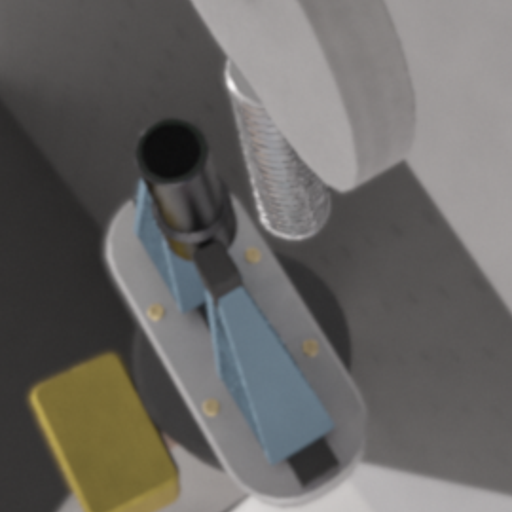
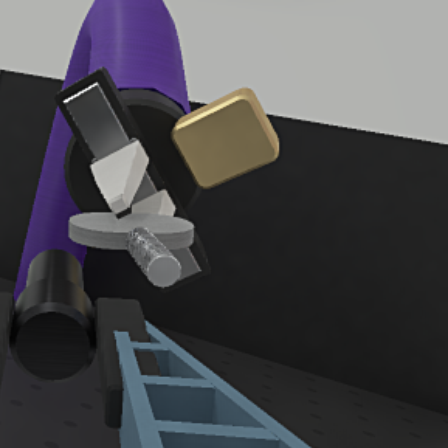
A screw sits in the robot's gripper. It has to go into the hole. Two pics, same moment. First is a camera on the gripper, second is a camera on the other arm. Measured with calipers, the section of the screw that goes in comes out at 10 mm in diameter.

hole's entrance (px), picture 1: (171, 151)
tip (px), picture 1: (294, 207)
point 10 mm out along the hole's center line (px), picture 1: (161, 126)
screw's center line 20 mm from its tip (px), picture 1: (282, 132)
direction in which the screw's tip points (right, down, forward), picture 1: [0.08, 0.39, 0.92]
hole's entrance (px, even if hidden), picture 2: (55, 274)
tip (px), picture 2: (164, 271)
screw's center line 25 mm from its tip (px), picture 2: (144, 247)
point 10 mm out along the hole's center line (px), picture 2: (55, 261)
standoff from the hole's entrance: 30.2 mm
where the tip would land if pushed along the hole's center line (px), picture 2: (182, 311)
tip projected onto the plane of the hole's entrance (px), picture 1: (301, 272)

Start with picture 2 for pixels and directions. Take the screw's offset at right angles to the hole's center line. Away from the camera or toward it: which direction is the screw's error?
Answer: Away from the camera.

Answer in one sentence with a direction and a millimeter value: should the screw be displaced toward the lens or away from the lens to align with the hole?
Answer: It should be displaced 15.6 mm toward the lens.

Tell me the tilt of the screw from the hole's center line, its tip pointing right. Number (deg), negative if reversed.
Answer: 6
